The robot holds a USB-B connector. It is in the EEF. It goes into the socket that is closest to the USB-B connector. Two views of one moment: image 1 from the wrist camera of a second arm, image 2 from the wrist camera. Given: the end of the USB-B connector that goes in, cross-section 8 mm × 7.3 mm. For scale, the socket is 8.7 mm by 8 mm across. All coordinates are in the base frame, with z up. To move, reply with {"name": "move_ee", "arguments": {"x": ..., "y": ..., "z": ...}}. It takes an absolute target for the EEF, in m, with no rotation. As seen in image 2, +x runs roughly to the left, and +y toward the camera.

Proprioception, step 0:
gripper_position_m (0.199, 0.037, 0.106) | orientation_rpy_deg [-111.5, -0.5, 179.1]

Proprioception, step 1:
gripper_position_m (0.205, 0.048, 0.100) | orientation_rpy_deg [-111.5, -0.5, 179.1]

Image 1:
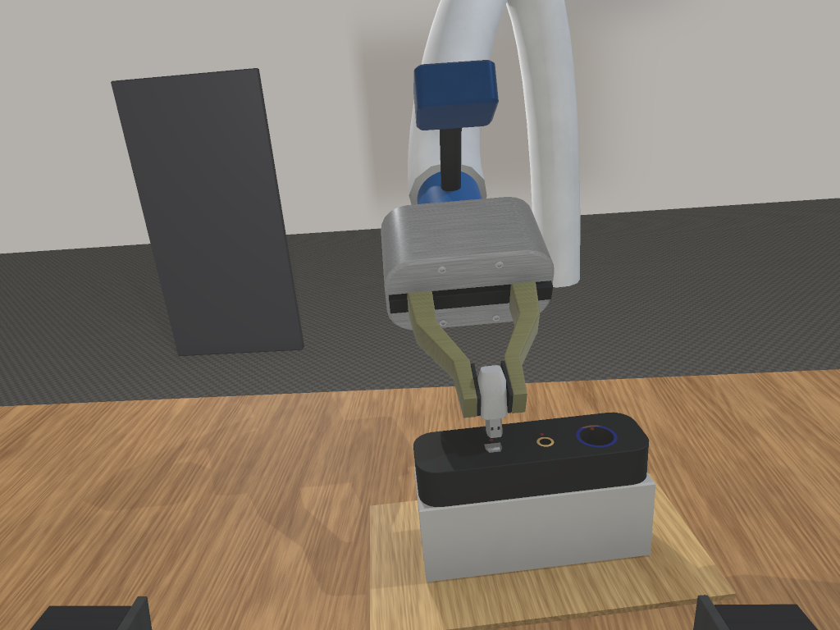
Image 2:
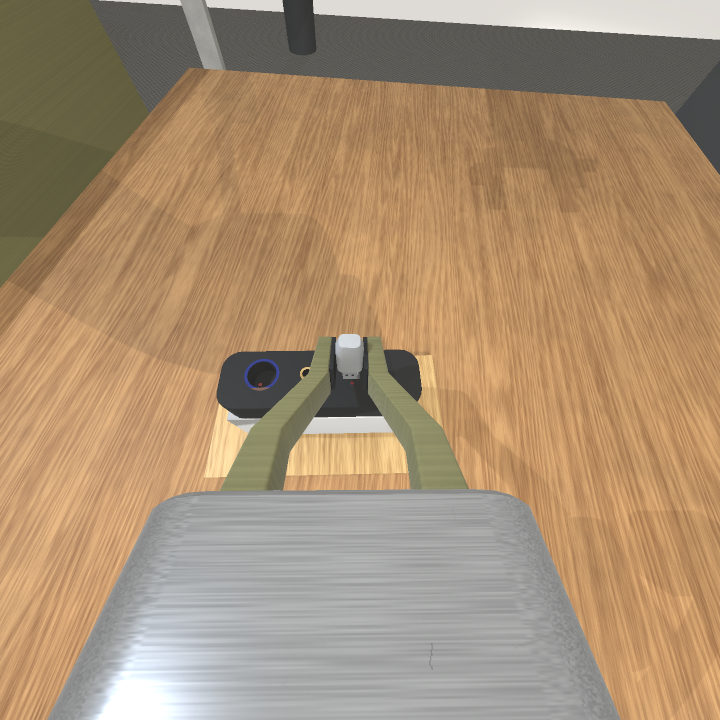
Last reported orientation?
[-111.5, -0.5, 179.1]
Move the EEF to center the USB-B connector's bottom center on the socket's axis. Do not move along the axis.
{"name": "move_ee", "arguments": {"x": 0.204, "y": 0.045, "z": 0.100}}
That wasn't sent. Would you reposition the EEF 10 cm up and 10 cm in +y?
{"name": "move_ee", "arguments": {"x": 0.205, "y": 0.148, "z": 0.200}}
